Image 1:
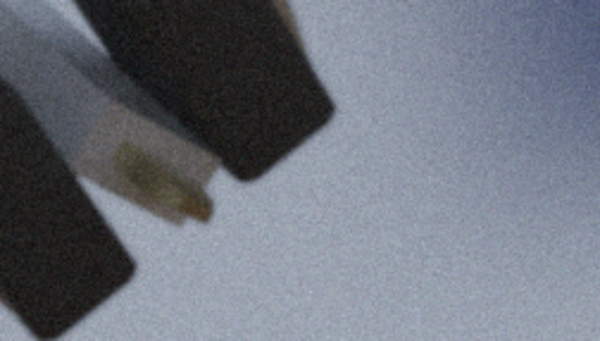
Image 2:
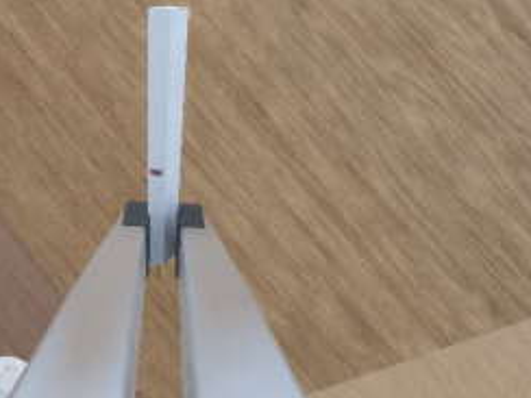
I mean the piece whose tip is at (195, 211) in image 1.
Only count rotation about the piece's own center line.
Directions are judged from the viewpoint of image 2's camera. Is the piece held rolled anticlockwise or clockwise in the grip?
clockwise
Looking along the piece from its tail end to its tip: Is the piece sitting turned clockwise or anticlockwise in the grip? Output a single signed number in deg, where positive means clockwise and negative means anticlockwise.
23
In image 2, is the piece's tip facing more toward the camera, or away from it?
away
